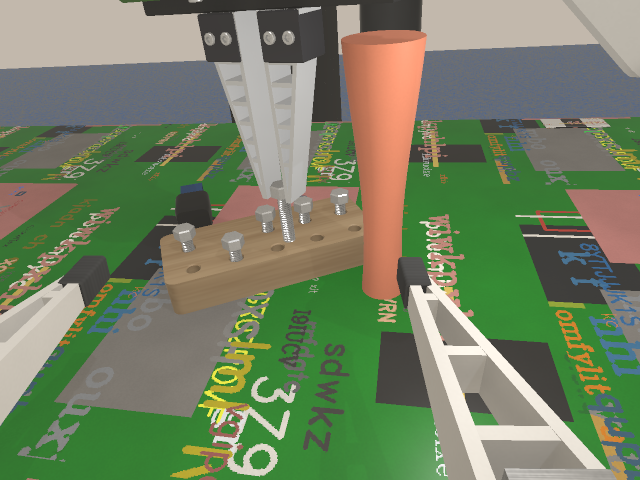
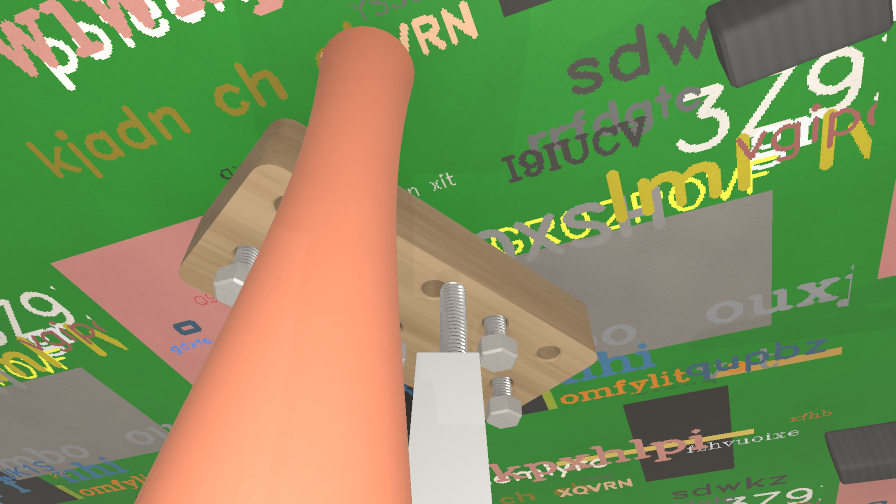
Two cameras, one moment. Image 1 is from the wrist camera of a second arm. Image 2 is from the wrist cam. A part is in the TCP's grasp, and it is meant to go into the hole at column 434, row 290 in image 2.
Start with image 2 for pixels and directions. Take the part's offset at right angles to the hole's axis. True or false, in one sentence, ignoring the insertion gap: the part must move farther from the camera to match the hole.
True, it must move farther from the camera.
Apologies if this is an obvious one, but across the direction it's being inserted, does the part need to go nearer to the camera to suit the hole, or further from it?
further
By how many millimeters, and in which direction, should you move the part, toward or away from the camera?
12 mm away from the camera
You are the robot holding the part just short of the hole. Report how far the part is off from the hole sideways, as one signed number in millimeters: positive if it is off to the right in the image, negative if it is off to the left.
+4 mm
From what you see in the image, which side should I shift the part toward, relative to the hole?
The left
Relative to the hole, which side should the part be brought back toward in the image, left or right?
Left
